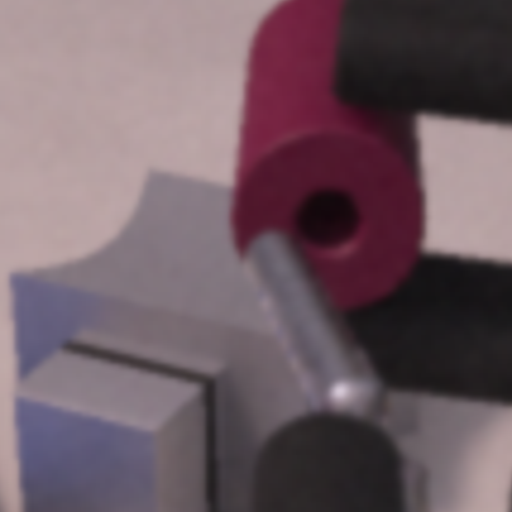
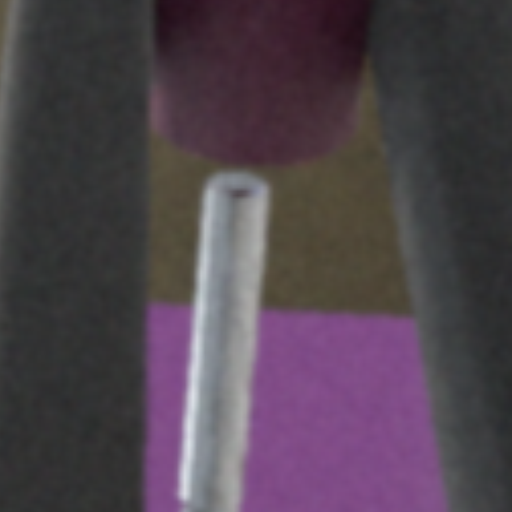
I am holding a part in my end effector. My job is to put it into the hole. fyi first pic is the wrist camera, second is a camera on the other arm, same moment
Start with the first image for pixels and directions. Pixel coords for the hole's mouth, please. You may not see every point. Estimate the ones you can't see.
(328, 222)

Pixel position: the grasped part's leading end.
(273, 258)

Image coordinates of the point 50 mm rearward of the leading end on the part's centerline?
(400, 495)

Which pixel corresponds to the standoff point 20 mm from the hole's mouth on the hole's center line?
(328, 299)

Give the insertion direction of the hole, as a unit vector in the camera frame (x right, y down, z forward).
[0.00, -0.47, 0.88]

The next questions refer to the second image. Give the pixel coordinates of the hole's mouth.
(249, 112)

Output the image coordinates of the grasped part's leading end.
(238, 180)

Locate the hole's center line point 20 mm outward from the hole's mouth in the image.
(234, 285)

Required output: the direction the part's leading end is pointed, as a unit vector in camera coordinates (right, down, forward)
[0.07, -0.97, -0.21]

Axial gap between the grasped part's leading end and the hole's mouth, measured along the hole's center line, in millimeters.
11.3 mm

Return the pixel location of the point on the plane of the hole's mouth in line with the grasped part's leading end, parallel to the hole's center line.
(246, 83)

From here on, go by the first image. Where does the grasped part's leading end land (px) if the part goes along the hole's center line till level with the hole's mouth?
(275, 216)

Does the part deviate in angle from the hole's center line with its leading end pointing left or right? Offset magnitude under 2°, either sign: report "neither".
Left

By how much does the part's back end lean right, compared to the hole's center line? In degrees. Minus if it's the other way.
13.3

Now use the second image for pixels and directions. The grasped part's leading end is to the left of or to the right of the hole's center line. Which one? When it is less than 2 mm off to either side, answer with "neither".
neither

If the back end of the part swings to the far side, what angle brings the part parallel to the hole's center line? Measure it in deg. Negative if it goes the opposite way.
13.3

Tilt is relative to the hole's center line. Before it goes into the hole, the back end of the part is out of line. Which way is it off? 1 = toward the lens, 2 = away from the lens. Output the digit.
1
